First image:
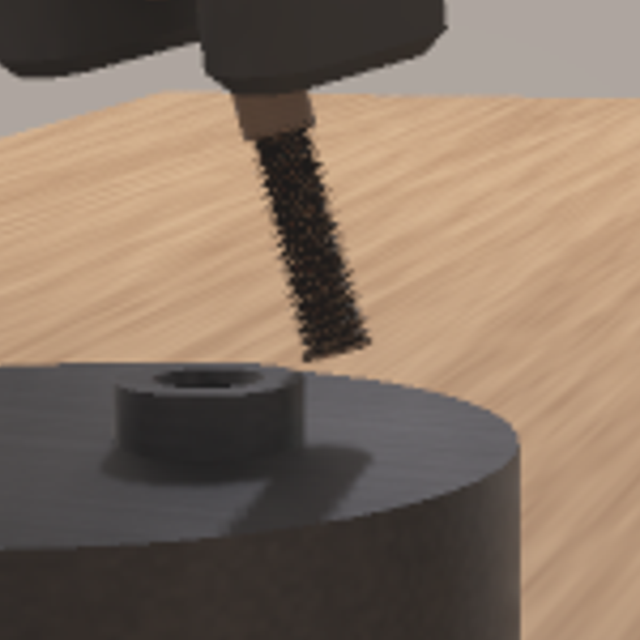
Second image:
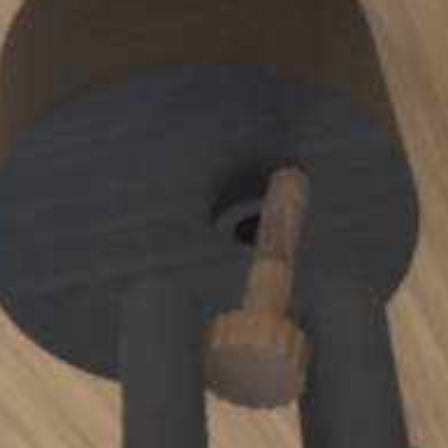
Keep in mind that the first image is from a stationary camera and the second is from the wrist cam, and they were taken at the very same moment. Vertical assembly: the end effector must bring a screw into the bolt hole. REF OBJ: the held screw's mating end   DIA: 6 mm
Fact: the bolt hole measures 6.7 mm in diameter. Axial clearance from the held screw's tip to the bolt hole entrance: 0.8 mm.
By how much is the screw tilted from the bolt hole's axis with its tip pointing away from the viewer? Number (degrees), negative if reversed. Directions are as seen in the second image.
-2
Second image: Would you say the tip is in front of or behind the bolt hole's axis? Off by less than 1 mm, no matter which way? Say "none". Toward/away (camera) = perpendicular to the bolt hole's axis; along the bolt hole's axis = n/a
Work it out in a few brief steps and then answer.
The second image: tip at (289, 183), bolt hole at (258, 234)
The first image: tip at (338, 353), bolt hole at (208, 378)
Let g be the gap along the axis, d the offset away from the second image's camera, and s the offset to the right in the second image
s ≈ 5.6 mm
In the second image it looks -6.7 mm out along the axis: 0.68 g + 0.73 d - 0.02 s = -6.7
In the first image it looks 1.7 mm out along the axis: 0.98 g - 0.15 d - 0.1 s = 1.7
Solving: g = 0.8 mm, d = -9.8 mm
Final answer: in front
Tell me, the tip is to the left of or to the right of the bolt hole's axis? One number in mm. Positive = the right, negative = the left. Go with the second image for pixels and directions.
5.6
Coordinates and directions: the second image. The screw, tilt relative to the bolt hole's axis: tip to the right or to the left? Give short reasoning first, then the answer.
Tip at (289, 183)
30 mm back along its center line: (256, 345)
If it were straight, that would be at (315, 335)
The difference has a component of 59.8 px to the left
At about 7.85 px/mm, that's 59.8 / 7.85 = 7.6 mm
Its rear end leans asin(7.6 / 30) = 15° that way, so its tip points to the right
Final answer: right
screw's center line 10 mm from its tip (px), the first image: (305, 227)
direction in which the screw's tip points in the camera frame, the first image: [0.25, 0.96, 0.08]
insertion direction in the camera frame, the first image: [0.01, 0.98, 0.18]
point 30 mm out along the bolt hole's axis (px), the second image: (279, 384)
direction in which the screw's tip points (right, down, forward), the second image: [0.24, -0.79, 0.56]
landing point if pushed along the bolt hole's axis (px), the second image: (288, 180)
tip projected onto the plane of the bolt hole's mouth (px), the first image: (338, 363)
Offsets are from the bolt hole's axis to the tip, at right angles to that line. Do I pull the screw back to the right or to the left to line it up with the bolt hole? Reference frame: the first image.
left
